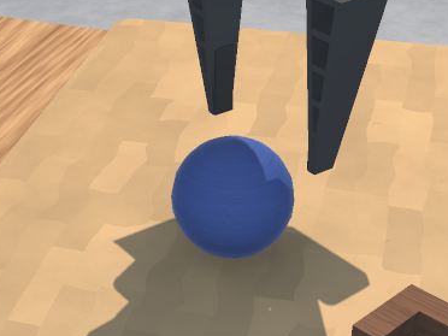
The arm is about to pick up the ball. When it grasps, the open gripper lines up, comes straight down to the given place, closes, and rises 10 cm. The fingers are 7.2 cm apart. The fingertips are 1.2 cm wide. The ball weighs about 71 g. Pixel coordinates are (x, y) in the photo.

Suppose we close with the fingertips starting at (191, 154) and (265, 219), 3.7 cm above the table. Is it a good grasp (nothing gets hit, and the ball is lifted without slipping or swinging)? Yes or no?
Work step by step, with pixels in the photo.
Way in: clear.
The fingers overlap it by 2.4 cm from their tips.
Width at the pads: 5.8 cm
Once gripped, the pads press on it about 10° from head-on.
Weight: about 71 g
Center of mass: (232, 196), 0.3 cm horizontally from the middle of where it's gripped
The pads can hold that.
Answer: Yes
